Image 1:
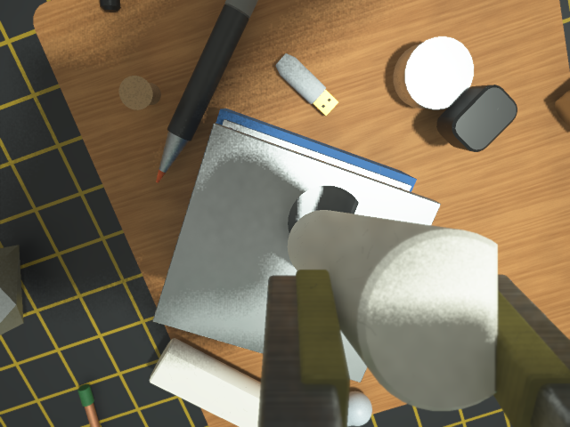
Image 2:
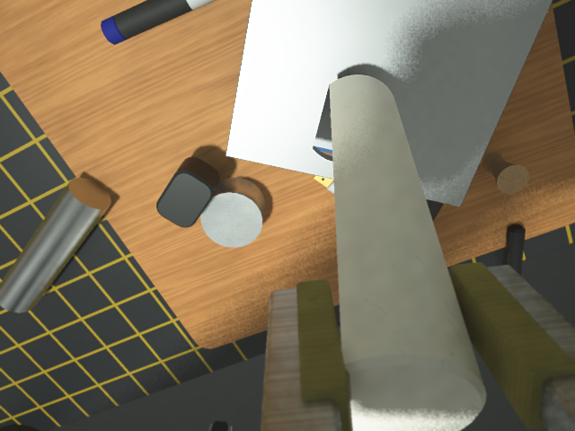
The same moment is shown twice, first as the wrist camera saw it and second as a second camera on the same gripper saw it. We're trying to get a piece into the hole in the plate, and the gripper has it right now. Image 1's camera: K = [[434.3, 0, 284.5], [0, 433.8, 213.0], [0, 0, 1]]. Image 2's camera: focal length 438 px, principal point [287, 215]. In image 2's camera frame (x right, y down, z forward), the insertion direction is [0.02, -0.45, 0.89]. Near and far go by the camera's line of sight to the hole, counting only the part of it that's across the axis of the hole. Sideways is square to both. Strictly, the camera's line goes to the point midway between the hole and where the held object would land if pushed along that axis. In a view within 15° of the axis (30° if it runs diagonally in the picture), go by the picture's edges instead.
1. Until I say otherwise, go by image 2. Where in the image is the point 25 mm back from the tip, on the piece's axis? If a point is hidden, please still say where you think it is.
[358, 143]
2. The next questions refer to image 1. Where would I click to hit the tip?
[322, 245]
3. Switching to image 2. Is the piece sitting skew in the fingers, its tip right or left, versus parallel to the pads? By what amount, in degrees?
right, 5°
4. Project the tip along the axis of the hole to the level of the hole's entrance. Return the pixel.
[351, 106]
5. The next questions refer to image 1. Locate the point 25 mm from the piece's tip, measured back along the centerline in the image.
[333, 252]
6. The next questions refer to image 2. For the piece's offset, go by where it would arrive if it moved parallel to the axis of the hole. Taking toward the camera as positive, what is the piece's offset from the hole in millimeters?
6.0 mm
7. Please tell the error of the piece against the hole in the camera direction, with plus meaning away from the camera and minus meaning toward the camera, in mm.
-6.0 mm
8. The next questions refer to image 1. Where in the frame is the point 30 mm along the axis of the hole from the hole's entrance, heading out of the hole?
[334, 242]
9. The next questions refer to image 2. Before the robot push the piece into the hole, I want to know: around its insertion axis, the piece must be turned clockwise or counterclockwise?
Clockwise
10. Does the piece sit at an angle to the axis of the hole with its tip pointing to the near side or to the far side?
near side
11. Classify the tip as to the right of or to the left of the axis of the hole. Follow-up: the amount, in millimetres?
right, 5.2 mm
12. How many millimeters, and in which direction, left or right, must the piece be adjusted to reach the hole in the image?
5.2 mm, left
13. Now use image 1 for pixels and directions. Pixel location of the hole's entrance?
[325, 222]
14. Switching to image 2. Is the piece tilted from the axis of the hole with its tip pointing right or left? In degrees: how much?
right, 8°
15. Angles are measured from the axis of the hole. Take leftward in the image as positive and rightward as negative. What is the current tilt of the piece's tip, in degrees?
-8°
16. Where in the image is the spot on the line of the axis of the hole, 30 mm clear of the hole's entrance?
[353, 143]
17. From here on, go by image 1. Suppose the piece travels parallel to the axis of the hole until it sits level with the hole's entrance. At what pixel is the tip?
[319, 237]
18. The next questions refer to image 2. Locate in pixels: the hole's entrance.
[345, 123]
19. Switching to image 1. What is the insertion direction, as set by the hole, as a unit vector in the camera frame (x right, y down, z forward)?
[-0.03, -0.25, 0.97]
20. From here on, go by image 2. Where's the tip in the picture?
[354, 112]
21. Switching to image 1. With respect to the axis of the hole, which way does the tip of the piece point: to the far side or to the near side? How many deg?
far side, 10°
